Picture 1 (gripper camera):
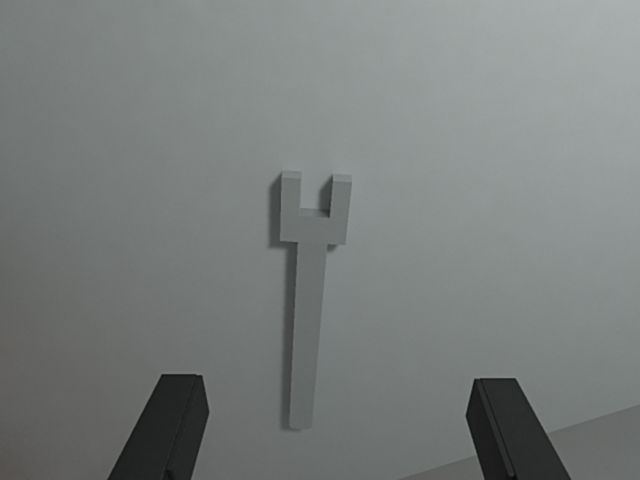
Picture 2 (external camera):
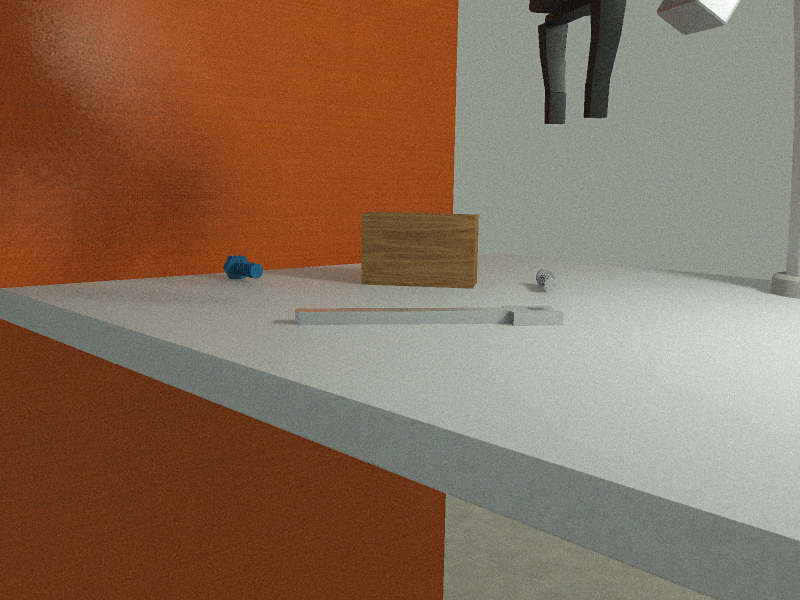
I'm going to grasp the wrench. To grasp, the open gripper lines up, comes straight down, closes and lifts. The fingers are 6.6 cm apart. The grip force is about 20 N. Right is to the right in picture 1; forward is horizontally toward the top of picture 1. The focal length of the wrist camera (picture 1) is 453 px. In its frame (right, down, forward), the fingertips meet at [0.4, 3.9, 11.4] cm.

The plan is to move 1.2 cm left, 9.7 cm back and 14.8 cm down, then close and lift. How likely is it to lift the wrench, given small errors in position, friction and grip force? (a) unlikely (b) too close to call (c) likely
b
